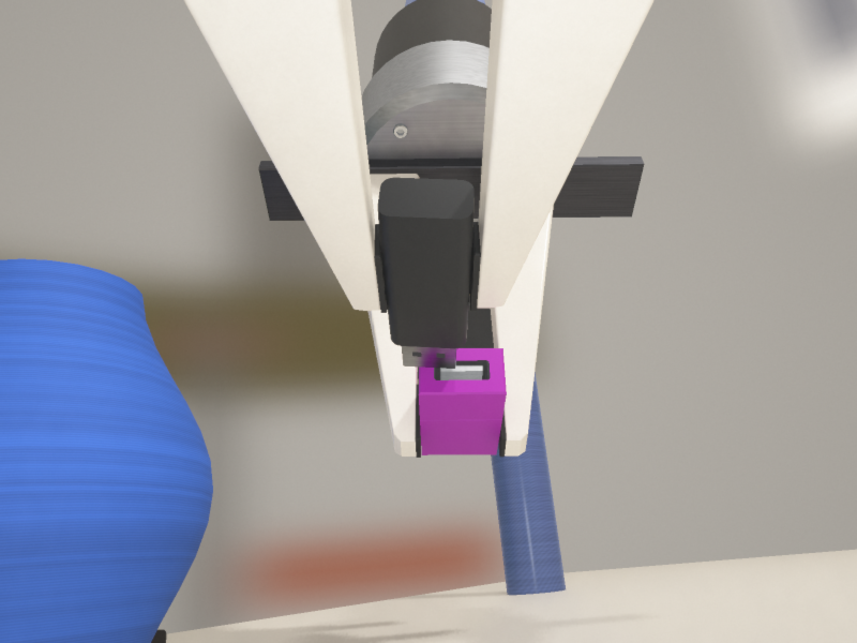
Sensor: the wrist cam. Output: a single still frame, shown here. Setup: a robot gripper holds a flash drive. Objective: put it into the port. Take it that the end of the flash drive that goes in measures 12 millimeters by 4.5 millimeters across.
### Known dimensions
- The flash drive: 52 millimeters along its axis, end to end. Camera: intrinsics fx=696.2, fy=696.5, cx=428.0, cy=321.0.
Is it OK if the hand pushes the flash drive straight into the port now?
No. Turn the flash drive 4 degrees anticlockwise, as seen from its rear end. Move the flash drive 7 mm to the right and 3 mm nearer to the camera. Then slide it straight in.
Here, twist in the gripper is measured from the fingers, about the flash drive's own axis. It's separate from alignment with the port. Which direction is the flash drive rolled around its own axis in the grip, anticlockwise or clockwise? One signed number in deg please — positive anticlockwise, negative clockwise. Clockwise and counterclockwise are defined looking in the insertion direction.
-5
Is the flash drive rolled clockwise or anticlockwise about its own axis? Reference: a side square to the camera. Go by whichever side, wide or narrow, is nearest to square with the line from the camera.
Clockwise
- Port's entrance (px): (461, 370)
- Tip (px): (429, 359)
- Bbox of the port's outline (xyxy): [433, 360, 490, 380]
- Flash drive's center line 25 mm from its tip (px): (428, 294)
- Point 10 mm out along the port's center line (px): (463, 346)
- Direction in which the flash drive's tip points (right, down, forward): [0.01, 0.56, 0.83]
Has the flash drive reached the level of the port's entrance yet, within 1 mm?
Yes
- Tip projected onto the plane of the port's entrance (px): (429, 359)
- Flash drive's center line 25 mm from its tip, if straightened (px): (428, 294)
